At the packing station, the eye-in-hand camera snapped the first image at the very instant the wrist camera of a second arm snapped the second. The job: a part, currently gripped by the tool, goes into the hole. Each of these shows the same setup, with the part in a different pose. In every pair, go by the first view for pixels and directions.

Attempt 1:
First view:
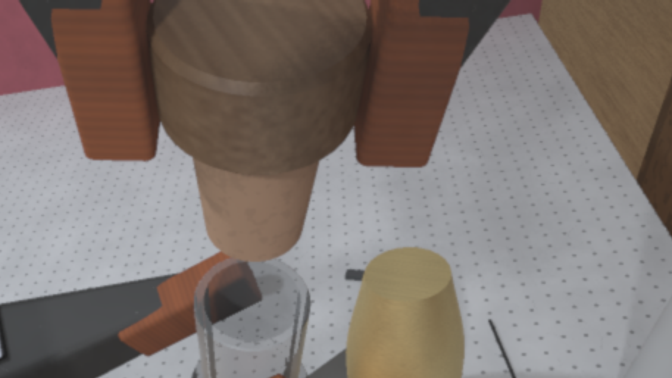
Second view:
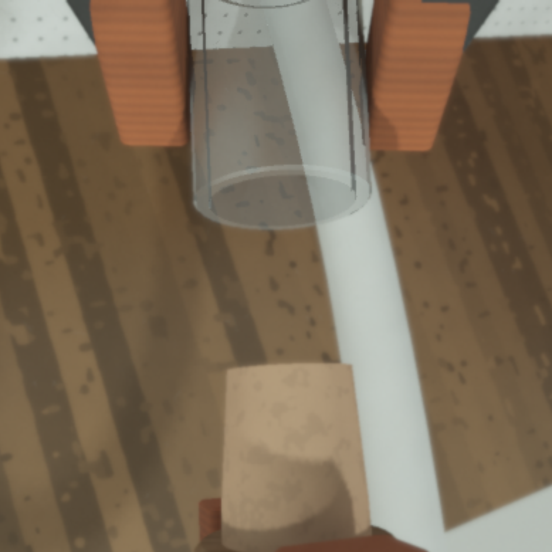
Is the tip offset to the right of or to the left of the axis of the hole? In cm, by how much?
0.00 cm
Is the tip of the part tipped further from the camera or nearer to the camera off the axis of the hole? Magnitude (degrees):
0°

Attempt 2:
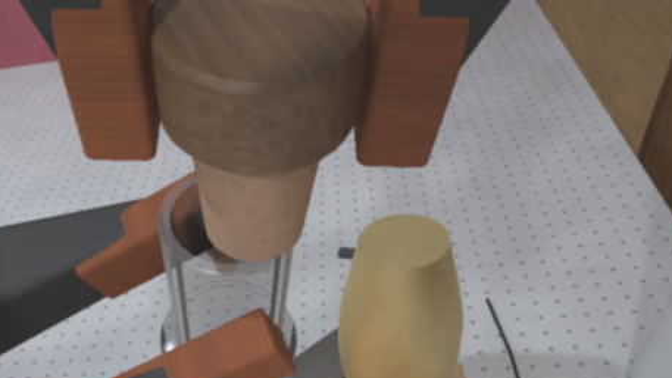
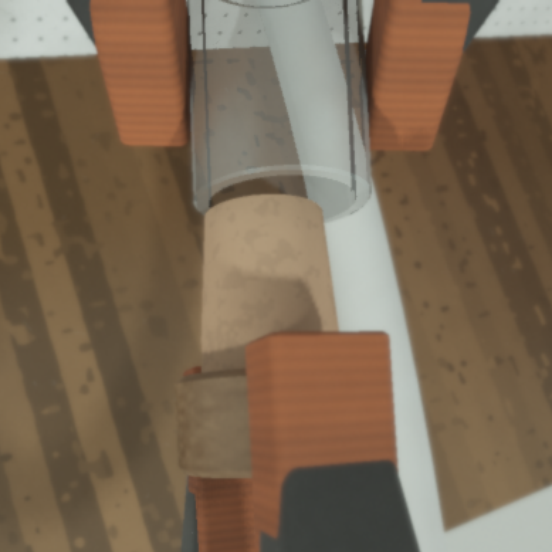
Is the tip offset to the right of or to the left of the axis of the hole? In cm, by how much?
right, 0.48 cm
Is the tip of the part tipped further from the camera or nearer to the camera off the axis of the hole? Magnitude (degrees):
nearer, 1°
